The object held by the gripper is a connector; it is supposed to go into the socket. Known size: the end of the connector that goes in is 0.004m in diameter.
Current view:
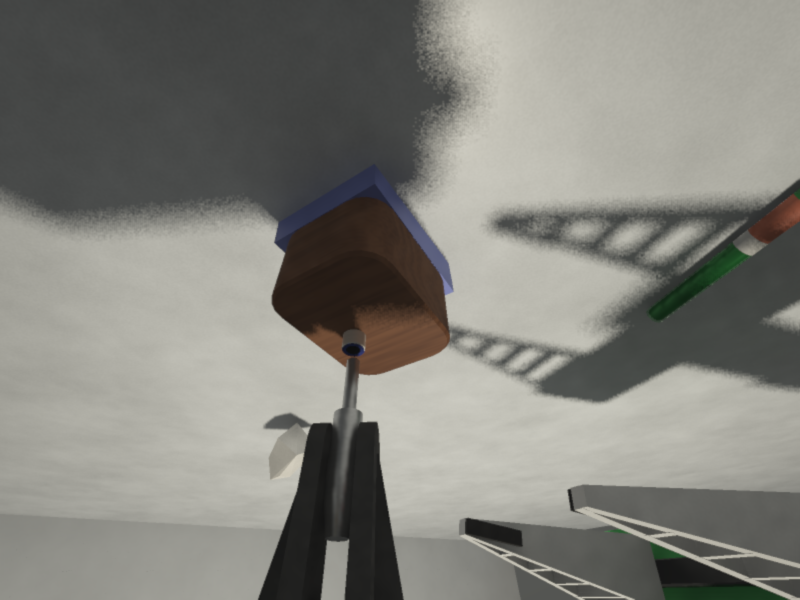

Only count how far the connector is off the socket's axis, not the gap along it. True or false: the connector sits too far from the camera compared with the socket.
True
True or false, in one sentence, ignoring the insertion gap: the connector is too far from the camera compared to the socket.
True, it is too far from the camera.
